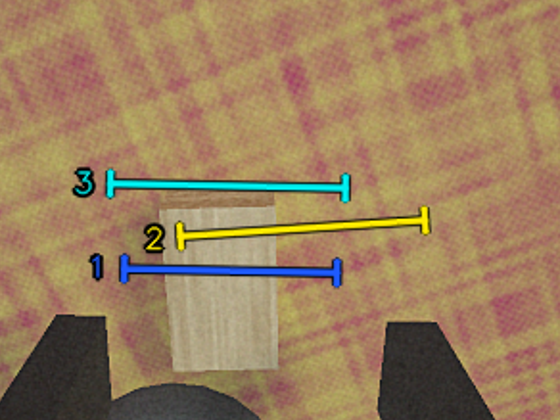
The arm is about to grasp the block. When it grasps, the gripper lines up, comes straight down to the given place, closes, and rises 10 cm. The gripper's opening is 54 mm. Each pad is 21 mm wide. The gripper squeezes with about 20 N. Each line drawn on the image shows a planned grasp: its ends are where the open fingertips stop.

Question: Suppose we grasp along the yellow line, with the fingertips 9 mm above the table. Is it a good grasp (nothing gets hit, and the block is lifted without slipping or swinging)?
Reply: No.
